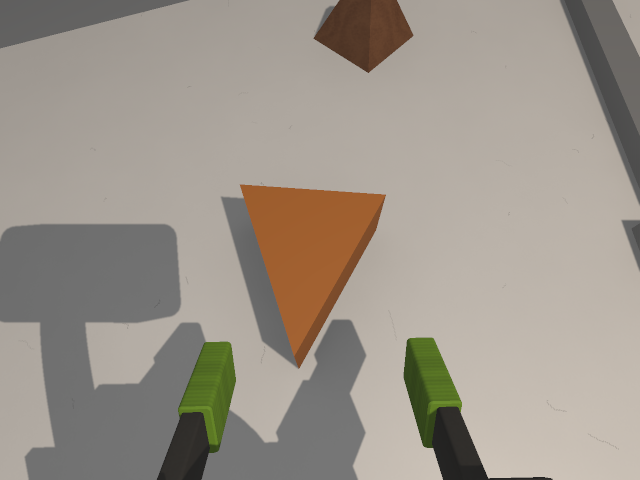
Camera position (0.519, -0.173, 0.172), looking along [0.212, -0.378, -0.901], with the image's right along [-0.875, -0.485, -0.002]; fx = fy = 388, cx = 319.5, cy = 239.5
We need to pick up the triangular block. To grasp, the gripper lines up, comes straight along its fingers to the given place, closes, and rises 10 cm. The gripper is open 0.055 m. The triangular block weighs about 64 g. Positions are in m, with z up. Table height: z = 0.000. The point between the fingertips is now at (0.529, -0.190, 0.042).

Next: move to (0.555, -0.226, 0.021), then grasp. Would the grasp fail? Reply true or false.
false

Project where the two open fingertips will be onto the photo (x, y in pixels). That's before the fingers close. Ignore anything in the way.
(241, 261) and (372, 259)

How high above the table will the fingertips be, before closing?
0.021 m

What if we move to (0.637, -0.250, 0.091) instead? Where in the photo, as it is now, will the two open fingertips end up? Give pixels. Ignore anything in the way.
(34, 5) and (203, 3)

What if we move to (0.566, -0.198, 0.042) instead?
(159, 288) and (317, 285)

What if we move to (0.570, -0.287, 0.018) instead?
(285, 150) and (396, 148)

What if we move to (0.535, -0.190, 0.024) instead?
(231, 360) and (380, 357)

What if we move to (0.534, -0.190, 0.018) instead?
(236, 364) and (379, 361)

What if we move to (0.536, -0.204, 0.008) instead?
(256, 335) and (387, 332)
